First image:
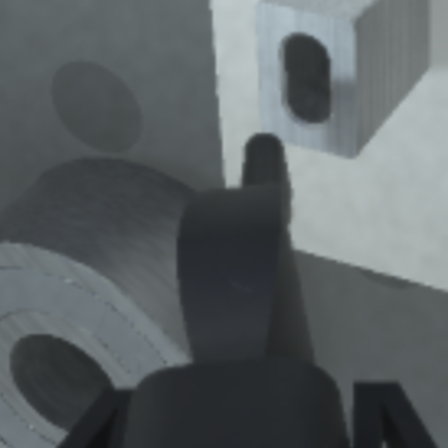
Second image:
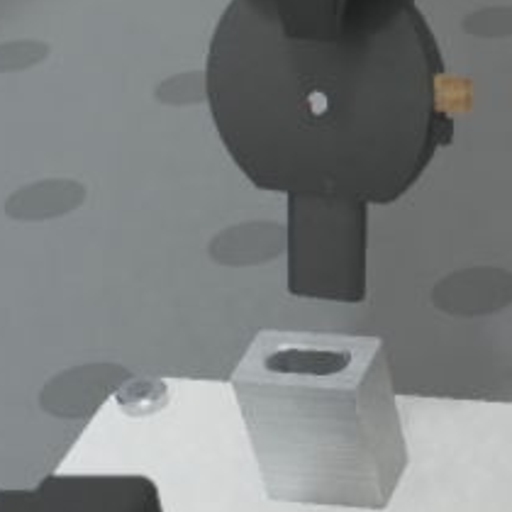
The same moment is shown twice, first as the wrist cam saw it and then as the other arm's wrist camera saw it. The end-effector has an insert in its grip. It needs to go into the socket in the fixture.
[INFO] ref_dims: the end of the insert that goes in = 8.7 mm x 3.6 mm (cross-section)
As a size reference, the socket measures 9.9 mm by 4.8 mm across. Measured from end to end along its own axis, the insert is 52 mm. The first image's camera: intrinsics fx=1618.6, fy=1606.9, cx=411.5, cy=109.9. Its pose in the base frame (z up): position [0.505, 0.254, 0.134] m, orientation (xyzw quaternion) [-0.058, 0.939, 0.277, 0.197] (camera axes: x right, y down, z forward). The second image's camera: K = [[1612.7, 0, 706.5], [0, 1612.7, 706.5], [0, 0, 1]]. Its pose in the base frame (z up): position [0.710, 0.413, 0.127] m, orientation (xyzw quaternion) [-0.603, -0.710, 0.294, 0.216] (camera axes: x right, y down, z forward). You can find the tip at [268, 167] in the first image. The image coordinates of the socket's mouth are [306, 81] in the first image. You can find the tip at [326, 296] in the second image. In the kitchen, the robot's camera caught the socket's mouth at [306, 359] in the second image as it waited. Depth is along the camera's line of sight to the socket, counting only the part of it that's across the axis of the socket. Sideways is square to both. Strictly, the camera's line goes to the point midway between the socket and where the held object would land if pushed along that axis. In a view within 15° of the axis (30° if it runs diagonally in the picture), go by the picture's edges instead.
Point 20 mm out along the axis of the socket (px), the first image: [198, 196]
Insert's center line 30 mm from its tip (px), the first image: [247, 416]
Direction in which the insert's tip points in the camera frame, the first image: [-0.02, -0.61, 0.79]
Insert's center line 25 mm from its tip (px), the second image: [329, 55]
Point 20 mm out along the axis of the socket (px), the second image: [263, 202]
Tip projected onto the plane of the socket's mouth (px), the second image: [342, 360]
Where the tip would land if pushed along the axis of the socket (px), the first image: [311, 120]
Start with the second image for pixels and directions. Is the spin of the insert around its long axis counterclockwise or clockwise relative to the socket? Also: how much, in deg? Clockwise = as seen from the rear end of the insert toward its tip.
Counterclockwise, 4.8 degrees
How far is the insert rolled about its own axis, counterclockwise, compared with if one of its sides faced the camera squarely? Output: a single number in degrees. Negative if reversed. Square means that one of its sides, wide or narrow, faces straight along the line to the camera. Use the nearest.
-16.8
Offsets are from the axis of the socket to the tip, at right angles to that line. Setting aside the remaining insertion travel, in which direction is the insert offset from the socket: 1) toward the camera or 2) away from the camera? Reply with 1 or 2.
1
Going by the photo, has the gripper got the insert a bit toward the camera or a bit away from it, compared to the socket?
A bit toward the camera, 2 mm.
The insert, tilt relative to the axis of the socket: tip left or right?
Left
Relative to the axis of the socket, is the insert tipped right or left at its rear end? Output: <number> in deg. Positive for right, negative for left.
15.3
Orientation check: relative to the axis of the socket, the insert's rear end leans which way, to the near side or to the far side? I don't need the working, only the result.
Far side
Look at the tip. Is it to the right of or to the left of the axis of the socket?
Right
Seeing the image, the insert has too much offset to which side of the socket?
The right
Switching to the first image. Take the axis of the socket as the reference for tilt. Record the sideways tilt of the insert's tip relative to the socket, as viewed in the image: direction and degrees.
Left, 22.4°
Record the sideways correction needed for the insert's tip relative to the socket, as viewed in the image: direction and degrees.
Right, 22.4°
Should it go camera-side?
Yes.
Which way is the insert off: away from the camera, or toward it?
away
